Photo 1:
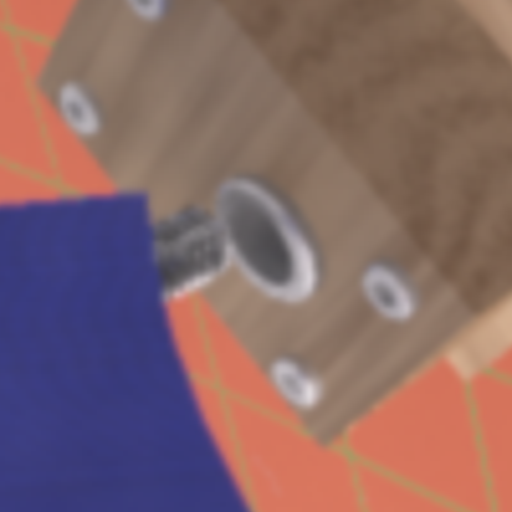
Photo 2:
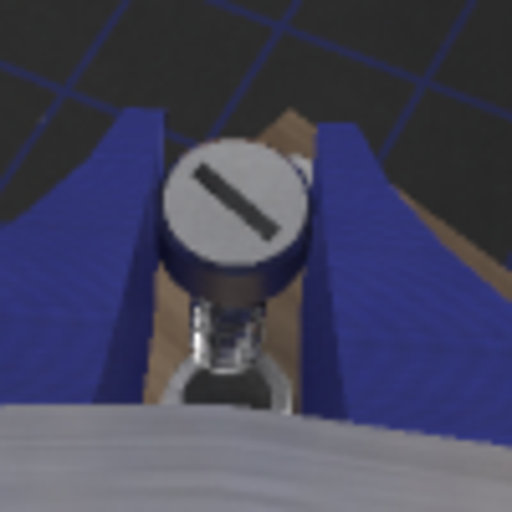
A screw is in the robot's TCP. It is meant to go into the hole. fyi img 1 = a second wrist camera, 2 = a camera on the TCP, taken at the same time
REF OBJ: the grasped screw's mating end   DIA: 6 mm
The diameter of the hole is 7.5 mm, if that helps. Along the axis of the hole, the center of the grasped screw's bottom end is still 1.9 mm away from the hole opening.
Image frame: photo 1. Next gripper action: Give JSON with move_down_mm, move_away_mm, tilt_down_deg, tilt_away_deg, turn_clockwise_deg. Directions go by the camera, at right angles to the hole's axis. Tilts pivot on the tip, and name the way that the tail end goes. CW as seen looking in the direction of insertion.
{"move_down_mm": 2.7, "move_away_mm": -3.2, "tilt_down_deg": 6, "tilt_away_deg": 5, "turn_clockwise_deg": 0}
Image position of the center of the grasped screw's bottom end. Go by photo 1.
(206,238)
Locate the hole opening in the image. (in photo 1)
(260,244)
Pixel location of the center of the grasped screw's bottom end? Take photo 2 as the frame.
(225,343)
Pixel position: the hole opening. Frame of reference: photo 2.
(226,400)
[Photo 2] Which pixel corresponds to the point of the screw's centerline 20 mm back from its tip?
(234,220)
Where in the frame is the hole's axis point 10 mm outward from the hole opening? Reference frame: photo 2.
(212,344)
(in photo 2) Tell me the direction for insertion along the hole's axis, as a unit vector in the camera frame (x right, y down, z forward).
[0.09, 0.47, 0.88]
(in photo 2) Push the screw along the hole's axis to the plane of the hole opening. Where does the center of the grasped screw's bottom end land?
(227,353)
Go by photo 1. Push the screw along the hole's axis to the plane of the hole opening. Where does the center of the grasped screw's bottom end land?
(223,227)
